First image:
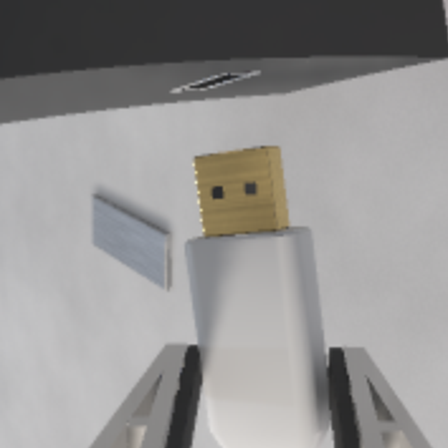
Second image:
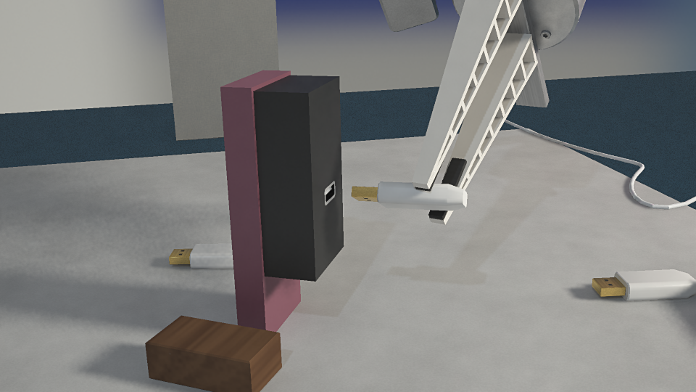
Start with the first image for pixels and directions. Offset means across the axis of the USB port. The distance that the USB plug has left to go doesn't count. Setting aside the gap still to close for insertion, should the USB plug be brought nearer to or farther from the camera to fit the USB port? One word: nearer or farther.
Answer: farther
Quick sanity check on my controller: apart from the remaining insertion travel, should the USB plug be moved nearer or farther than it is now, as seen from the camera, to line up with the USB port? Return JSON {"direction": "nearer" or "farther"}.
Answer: {"direction": "farther"}
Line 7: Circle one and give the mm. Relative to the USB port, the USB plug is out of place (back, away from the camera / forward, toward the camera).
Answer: Forward, toward the camera, 1.7 mm
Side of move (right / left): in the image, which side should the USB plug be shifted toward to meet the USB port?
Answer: Left
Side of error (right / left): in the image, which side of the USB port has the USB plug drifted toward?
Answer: Right
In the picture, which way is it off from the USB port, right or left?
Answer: right
